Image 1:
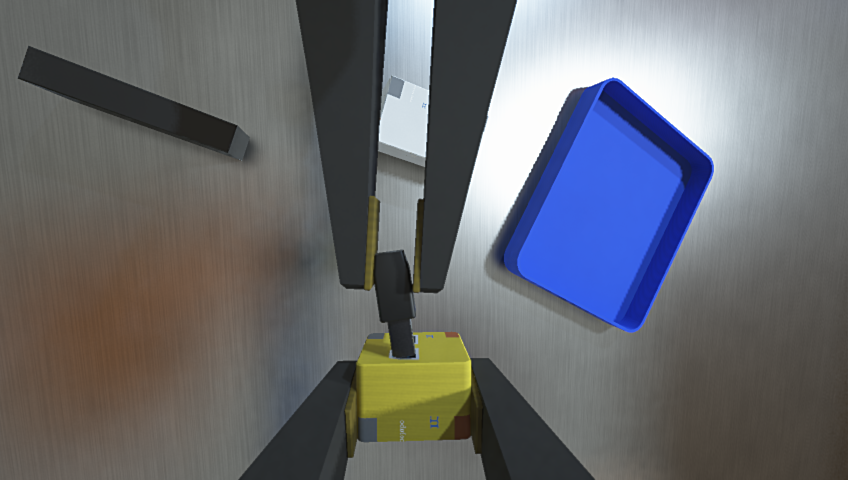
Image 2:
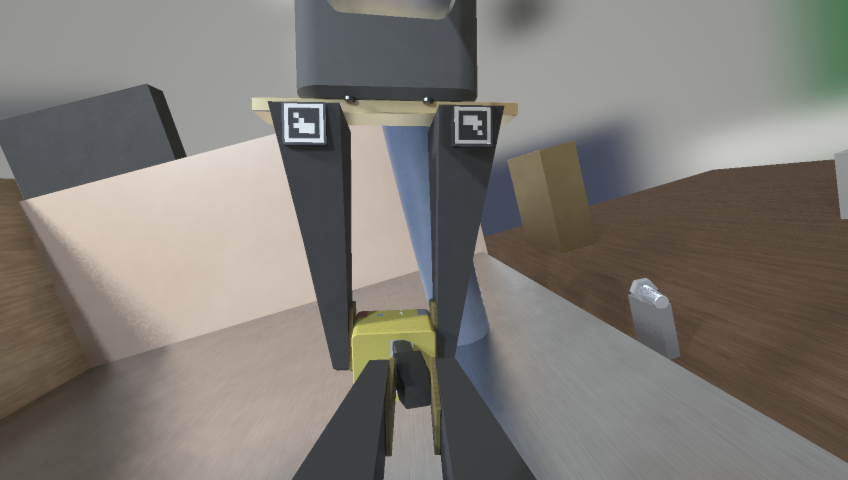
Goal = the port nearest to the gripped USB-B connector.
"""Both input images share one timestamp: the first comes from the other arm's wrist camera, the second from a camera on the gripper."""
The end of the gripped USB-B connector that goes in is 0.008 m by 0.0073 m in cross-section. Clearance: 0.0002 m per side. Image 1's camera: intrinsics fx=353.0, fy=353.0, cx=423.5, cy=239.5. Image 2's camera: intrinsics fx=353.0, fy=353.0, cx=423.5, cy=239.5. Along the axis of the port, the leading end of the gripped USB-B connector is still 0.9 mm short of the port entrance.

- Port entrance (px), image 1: x=404, y=353
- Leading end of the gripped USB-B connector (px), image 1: x=404, y=352
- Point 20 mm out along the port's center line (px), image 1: x=403, y=293
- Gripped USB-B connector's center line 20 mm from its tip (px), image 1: x=395, y=292
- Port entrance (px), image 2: x=401, y=350
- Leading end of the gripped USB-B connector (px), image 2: x=401, y=348
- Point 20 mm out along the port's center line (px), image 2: x=403, y=377
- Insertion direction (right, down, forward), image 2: [-0.10, -0.20, 0.97]
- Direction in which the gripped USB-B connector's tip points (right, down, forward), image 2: [-0.23, -0.20, 0.95]
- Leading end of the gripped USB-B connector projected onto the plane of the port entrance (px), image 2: x=401, y=347
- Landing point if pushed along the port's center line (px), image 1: x=404, y=355

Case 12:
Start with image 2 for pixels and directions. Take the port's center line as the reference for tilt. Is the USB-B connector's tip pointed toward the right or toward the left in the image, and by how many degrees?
Toward the left, 8°

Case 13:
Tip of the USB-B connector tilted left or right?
Left

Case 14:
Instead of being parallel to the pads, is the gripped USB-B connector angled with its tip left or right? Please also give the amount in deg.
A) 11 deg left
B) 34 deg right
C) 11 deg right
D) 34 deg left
A

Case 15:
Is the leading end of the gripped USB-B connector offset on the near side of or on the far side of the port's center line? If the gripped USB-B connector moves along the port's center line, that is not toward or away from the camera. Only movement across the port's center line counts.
Near side

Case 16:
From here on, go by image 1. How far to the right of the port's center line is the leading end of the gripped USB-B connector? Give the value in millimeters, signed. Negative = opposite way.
0
